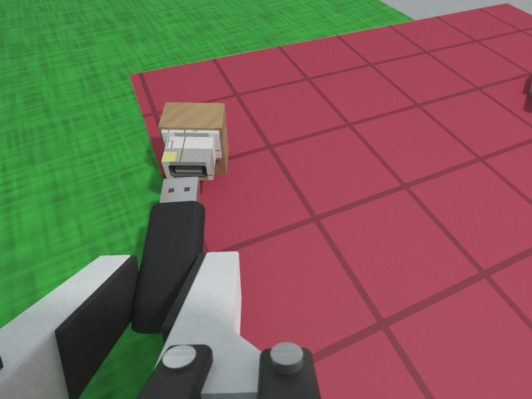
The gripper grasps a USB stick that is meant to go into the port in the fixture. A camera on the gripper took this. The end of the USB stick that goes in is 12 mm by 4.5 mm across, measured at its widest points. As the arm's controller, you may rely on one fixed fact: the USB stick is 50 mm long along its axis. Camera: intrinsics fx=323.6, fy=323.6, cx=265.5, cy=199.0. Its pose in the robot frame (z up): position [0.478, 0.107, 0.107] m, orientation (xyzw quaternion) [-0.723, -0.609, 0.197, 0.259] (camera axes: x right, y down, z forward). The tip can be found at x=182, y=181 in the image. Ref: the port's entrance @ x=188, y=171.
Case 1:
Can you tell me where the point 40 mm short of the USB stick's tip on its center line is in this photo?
x=168, y=290
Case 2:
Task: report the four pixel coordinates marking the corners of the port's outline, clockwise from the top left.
x=168, y=165, x=204, y=166, x=206, y=176, x=171, y=175
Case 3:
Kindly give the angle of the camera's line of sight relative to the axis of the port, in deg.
48 degrees
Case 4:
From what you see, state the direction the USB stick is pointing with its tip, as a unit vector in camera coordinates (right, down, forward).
[-0.06, -0.79, 0.61]
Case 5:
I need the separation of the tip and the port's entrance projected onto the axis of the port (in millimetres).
5.0 mm
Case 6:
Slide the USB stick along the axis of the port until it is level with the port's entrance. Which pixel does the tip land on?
x=184, y=171
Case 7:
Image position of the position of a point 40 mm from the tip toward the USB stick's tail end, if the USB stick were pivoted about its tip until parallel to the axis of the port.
x=160, y=290
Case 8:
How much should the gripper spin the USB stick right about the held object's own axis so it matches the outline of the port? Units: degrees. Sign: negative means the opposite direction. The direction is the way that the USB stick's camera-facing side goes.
4
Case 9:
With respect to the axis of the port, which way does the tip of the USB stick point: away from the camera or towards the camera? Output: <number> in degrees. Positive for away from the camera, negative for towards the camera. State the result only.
1
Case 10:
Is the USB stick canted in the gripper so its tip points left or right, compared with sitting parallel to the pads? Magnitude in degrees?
left, 3 degrees
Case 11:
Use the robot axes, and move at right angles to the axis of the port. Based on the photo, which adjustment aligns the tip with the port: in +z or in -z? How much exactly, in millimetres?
0.0 mm
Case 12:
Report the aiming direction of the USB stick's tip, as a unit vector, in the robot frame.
[-0.99, 0.12, 0.00]
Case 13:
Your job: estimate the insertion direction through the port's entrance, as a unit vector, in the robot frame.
[-0.99, 0.17, 0.00]
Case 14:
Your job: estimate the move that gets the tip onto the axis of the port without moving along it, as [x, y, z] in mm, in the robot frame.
[0.2, 1.3, 0.0]
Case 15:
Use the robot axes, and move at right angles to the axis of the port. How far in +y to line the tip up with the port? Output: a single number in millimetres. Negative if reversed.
1.3
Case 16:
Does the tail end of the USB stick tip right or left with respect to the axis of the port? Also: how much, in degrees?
right, 3 degrees
